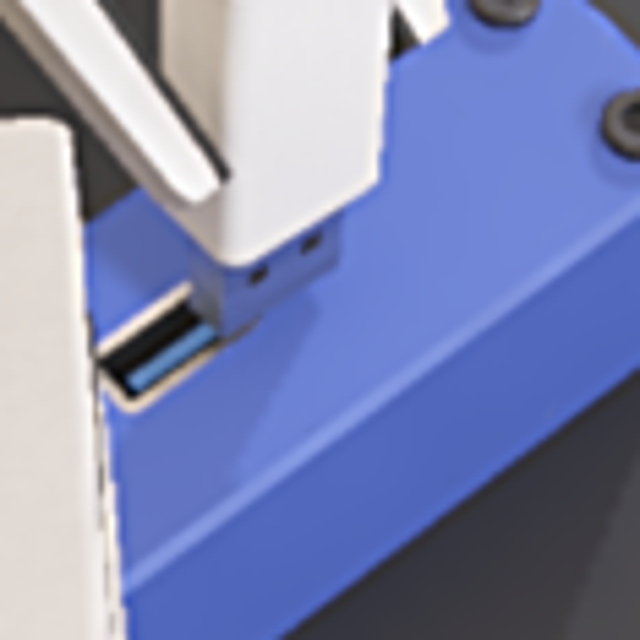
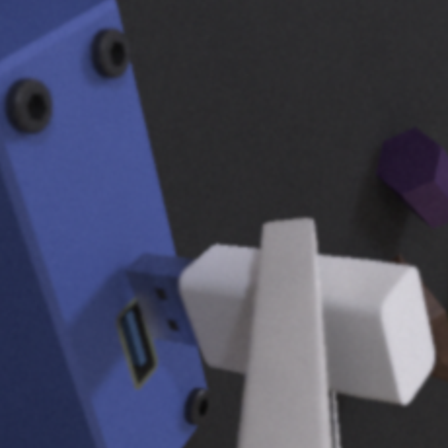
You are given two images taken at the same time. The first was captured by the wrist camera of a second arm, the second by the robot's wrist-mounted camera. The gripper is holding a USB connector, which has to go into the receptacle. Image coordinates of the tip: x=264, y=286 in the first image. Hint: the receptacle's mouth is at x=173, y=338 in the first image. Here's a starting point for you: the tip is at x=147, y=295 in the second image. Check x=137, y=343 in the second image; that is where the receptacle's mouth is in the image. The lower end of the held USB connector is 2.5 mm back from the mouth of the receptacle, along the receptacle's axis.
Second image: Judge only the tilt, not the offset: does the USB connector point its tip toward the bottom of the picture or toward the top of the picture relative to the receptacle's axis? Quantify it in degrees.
1.0 degrees down
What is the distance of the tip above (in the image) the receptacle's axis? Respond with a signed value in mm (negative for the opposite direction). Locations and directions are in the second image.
7
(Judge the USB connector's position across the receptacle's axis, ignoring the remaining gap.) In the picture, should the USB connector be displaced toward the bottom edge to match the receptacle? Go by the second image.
Yes
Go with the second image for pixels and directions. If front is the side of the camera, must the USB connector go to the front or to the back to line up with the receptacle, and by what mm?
To the back, 4 mm.
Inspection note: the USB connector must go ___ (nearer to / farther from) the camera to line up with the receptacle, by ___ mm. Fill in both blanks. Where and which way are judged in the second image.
Farther from, 4 mm
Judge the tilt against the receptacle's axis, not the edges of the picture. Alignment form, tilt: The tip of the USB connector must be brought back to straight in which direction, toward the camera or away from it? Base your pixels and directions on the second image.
The tip must be brought back 10.4° toward the camera.
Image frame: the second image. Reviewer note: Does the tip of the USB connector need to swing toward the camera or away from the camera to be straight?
The tip needs to swing 10.4° toward the camera.
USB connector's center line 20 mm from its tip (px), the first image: x=271, y=122
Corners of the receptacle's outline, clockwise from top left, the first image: x=92, y=361, x=214, y=273, x=253, y=315, x=130, y=404
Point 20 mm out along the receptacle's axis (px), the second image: x=258, y=368
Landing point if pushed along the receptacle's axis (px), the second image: x=133, y=293
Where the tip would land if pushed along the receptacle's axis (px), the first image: x=264, y=300
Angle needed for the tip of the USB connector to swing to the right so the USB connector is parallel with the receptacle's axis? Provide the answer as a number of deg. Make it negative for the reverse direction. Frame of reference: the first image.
2.1
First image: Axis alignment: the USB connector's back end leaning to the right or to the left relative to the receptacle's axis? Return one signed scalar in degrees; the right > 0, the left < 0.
2.1
